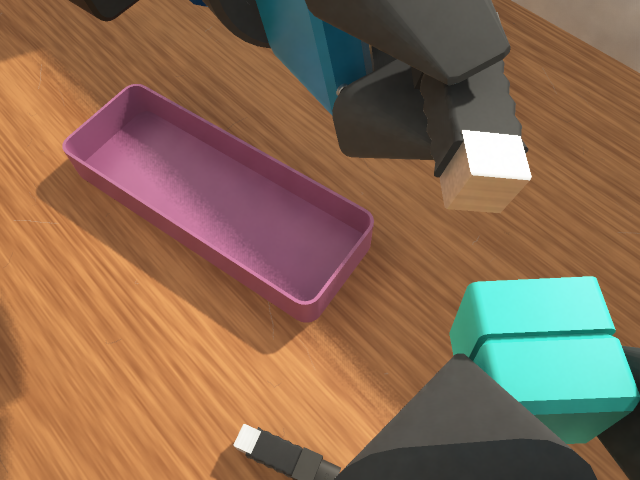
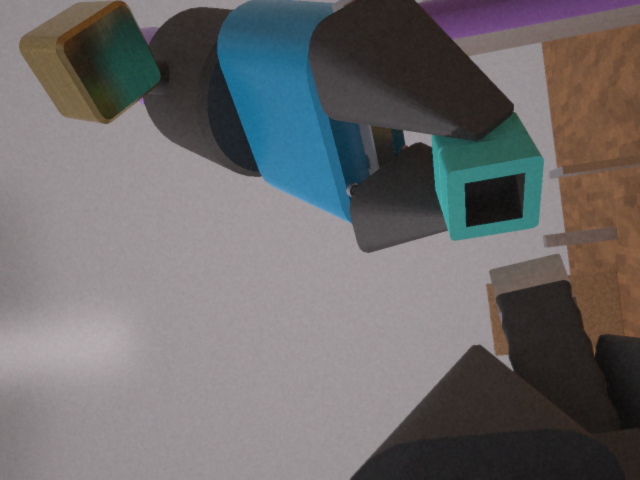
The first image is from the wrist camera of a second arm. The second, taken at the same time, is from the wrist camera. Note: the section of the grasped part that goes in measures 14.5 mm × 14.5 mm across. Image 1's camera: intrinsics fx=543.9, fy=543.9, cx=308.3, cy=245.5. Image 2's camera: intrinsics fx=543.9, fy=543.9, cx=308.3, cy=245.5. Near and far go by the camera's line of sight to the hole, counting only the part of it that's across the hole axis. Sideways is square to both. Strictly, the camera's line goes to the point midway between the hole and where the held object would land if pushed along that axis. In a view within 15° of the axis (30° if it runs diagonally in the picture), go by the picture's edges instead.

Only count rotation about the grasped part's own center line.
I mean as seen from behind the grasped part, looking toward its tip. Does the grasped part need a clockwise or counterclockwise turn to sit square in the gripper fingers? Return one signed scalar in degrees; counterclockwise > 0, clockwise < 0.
-22.5
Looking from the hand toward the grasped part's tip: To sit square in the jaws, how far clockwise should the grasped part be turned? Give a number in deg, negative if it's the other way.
22.5
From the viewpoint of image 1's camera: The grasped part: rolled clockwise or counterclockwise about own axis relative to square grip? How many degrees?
Clockwise, 22.5 degrees
